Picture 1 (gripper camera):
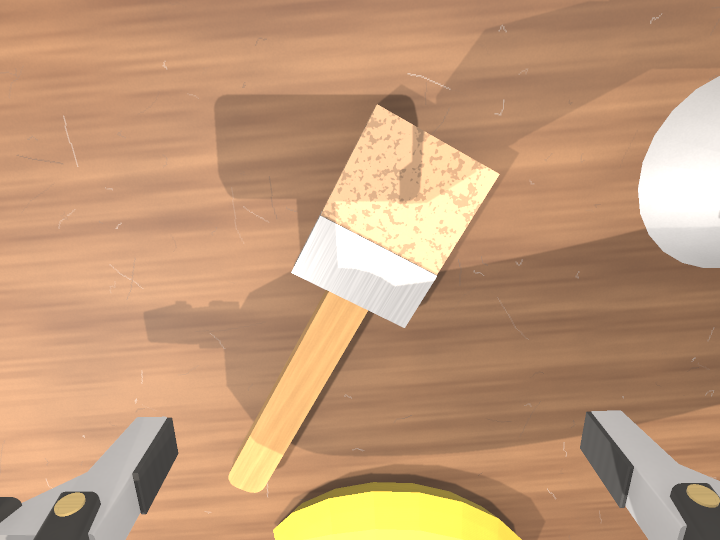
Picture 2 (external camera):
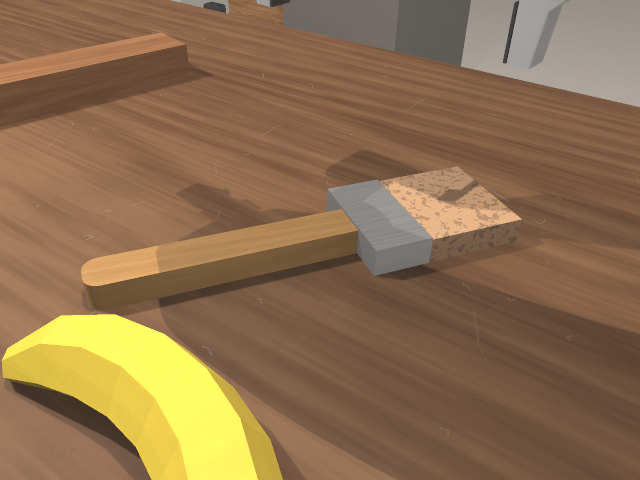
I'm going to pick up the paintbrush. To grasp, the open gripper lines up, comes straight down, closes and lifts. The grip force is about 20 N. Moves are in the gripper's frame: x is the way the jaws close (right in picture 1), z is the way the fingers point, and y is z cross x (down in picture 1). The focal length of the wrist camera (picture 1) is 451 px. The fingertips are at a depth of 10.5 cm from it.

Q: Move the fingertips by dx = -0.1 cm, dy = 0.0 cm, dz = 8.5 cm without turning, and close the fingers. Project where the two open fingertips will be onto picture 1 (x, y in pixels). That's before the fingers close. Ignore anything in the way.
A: [252, 297] and [482, 294]

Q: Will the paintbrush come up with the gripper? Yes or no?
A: Yes

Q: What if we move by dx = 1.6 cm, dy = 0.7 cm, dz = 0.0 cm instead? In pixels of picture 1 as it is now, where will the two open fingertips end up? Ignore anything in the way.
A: [246, 459] and [644, 454]

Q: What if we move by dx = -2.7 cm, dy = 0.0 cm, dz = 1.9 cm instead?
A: [103, 388] and [450, 384]
